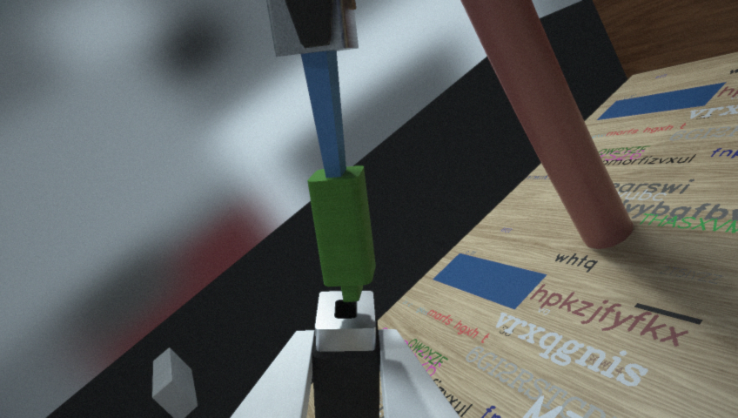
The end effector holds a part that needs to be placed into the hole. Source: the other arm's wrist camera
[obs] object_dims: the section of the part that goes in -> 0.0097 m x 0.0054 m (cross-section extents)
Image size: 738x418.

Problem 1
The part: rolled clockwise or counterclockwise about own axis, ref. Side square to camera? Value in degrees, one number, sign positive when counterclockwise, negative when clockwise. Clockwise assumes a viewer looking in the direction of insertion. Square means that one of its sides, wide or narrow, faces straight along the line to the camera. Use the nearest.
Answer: -13
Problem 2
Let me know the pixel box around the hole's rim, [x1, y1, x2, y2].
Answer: [335, 299, 356, 318]
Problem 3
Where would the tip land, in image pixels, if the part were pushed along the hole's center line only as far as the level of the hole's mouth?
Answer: [353, 311]
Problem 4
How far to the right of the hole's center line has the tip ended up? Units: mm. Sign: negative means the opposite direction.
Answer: 2.5
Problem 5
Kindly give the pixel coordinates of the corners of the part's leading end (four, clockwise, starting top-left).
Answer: [348, 288], [363, 287], [359, 301], [343, 301]
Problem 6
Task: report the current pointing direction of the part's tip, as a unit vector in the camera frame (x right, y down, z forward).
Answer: [0.12, 0.94, 0.31]
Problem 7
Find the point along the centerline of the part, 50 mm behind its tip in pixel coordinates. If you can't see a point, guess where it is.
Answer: [332, 142]
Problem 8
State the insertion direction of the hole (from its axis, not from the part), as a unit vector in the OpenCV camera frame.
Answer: [0.00, 0.94, 0.35]
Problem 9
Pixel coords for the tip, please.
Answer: [353, 294]
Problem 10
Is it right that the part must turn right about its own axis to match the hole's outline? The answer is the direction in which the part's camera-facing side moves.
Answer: yes
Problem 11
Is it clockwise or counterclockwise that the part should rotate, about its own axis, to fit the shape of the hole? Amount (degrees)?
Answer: counterclockwise, 9°
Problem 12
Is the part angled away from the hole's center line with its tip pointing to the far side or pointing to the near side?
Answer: near side
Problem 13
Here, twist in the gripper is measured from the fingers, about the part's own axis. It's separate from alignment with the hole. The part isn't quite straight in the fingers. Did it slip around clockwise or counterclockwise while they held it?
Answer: It slipped around clockwise, 9 degrees.
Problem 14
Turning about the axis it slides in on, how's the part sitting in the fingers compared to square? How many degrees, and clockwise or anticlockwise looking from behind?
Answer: 9 degrees clockwise
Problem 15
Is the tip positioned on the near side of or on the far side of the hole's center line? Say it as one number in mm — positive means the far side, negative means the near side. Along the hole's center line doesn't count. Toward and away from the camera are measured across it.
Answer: -1.6
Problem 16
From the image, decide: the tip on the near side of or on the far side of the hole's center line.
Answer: near side
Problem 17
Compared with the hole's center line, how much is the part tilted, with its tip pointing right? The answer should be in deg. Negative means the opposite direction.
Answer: 6
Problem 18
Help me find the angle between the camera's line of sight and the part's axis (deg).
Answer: 62°
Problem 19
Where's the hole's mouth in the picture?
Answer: [345, 308]
